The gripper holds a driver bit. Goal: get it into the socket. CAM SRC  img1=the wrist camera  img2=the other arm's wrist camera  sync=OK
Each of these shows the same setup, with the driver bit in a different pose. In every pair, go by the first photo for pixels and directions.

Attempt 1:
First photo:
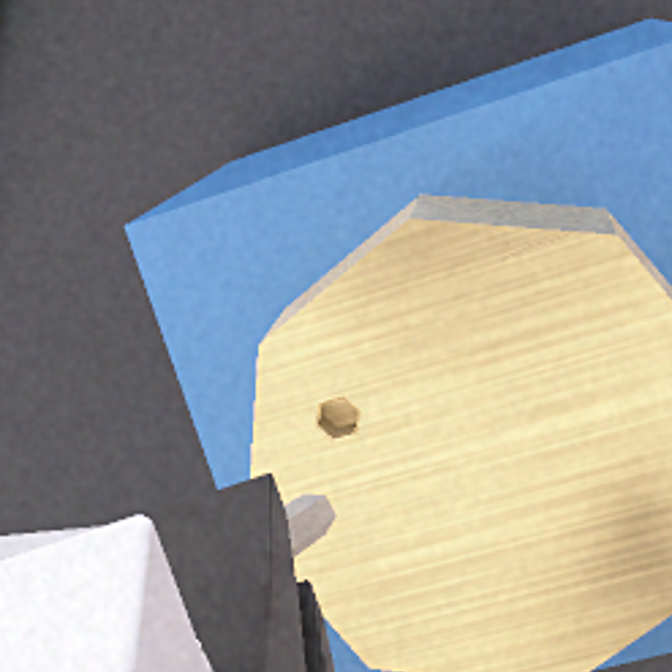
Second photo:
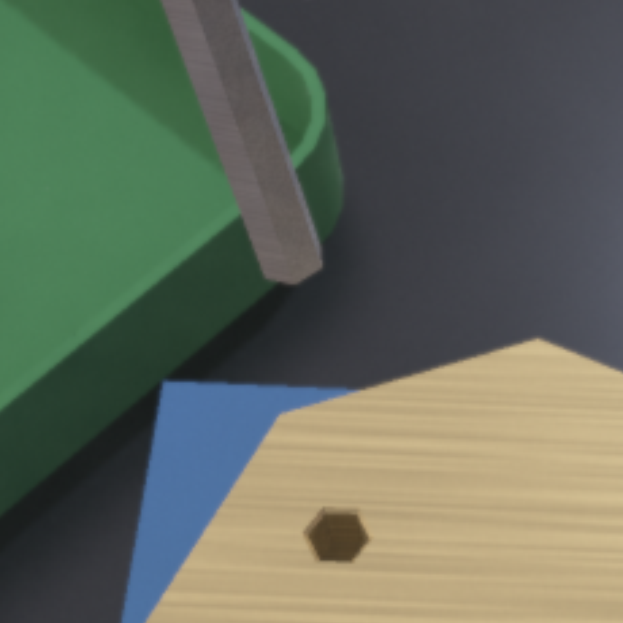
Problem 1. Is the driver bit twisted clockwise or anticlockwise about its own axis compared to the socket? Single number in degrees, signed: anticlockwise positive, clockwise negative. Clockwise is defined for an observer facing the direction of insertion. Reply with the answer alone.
-18.1

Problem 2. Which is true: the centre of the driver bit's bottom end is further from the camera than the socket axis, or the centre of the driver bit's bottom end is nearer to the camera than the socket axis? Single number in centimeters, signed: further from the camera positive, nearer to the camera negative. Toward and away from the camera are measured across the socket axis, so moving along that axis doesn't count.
-0.18
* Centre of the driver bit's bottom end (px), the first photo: [315, 513]
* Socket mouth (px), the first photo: [337, 419]
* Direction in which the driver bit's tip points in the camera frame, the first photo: [0.35, -0.15, 0.92]

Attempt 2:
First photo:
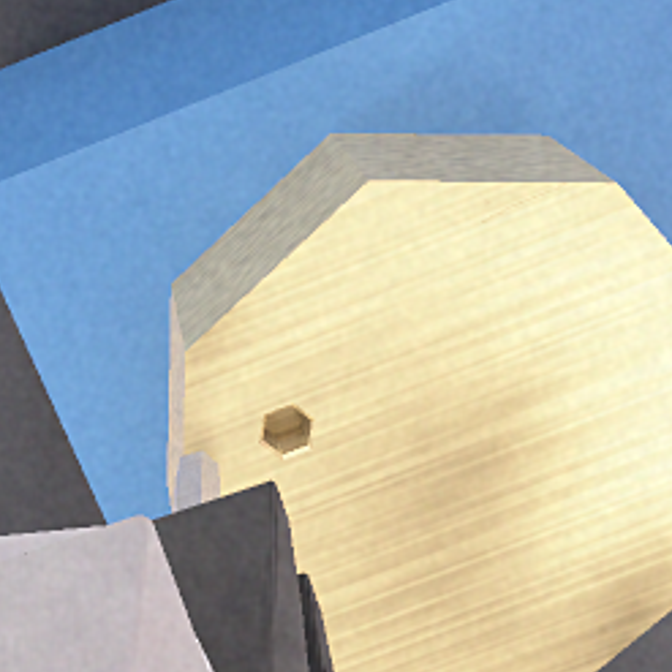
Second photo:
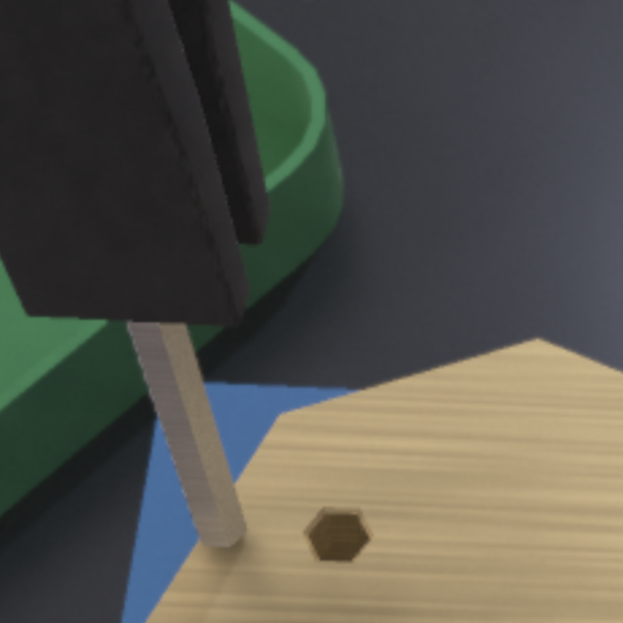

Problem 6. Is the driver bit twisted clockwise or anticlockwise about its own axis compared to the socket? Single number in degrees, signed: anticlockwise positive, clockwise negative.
-3.4

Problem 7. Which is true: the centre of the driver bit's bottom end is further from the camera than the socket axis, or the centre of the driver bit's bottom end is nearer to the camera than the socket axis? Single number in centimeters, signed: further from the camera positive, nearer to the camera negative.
+0.17
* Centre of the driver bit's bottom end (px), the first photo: [197, 471]
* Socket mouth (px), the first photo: [287, 432]
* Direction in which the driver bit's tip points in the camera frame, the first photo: [0.01, -0.25, 0.97]
